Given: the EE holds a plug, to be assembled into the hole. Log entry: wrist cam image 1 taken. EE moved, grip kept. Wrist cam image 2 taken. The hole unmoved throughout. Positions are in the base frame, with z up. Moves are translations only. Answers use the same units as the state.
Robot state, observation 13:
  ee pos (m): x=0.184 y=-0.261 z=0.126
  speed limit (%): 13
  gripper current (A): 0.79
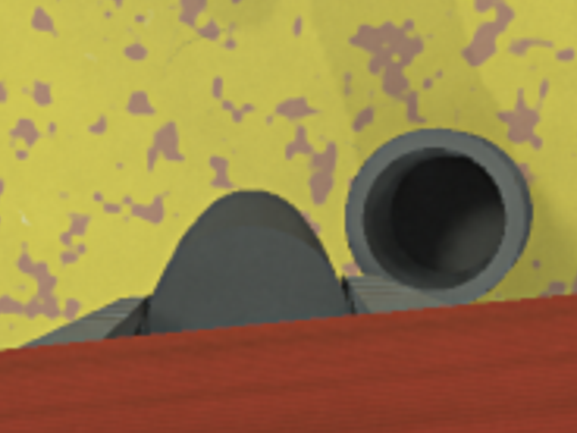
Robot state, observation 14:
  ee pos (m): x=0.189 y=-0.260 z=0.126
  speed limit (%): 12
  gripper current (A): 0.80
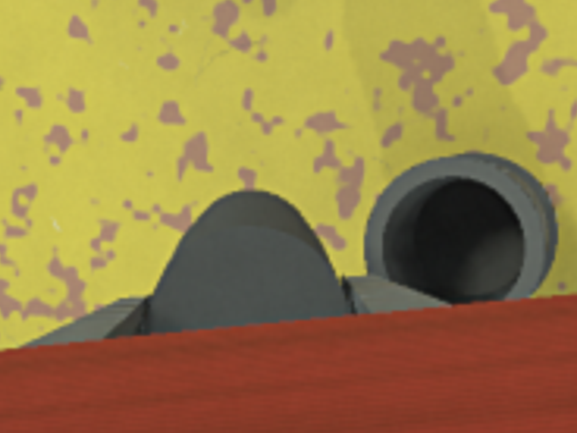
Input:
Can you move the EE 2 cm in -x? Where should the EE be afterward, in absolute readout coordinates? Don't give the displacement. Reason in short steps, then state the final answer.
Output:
Now at x=0.189 y=-0.260 z=0.126
Move by x=-0.020 y=0.000 z=0.000
x: 0.189 - 0.020 = 0.169
y: -0.260 + 0.000 = -0.260
z: 0.126 + 0.000 = 0.126
Final answer: x=0.169 y=-0.260 z=0.126

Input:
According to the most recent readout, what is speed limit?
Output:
12%
